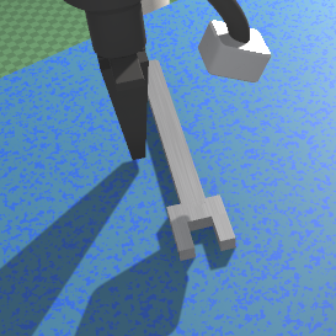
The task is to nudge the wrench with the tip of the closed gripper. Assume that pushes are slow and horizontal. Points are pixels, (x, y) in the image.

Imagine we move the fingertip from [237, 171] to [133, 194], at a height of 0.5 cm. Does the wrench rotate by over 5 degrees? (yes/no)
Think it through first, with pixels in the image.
In the image, it goes mostly left.
The center of mass is at [177, 153].
The push's line passes below the center of mass.
Pushing left, below the center of mass, turns it clockwise.
Answer: yes
